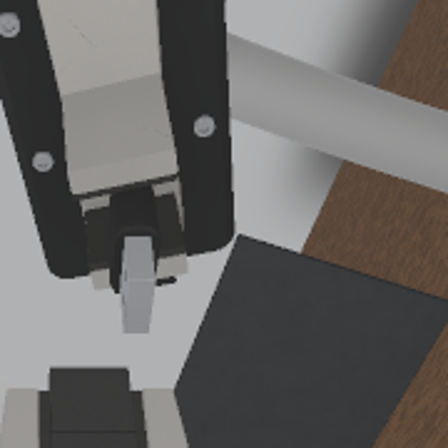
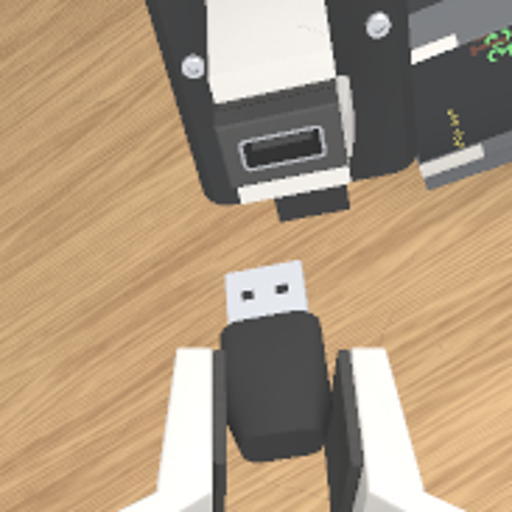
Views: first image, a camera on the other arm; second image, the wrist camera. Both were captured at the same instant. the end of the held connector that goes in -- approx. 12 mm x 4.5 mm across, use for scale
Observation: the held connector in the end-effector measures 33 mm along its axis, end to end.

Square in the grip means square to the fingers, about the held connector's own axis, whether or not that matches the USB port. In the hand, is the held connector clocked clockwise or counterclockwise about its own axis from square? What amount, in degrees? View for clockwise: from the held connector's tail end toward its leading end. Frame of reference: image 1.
13° counterclockwise
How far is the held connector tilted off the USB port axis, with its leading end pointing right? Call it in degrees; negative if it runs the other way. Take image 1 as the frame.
-1
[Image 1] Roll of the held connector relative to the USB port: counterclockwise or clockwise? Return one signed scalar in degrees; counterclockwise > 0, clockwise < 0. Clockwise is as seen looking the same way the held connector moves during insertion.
-1
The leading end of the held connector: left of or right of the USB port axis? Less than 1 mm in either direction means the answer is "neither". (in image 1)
Right
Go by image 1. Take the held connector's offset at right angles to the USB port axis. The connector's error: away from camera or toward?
Toward the camera.
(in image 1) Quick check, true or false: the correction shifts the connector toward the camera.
False
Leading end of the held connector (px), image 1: x=139, y=307
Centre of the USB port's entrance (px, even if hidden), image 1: x=85, y=408
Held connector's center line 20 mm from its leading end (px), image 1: x=132, y=237
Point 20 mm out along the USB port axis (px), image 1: x=79, y=322
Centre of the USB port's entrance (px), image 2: x=282, y=148
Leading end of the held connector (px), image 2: x=264, y=276
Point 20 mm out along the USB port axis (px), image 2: x=289, y=231
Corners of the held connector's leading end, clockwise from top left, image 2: x=224, y=273, x=300, y=258, x=304, y=279, x=230, y=292
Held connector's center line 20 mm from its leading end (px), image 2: x=274, y=374
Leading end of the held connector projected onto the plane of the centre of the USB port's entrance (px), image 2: x=260, y=203
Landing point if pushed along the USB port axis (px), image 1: x=149, y=384
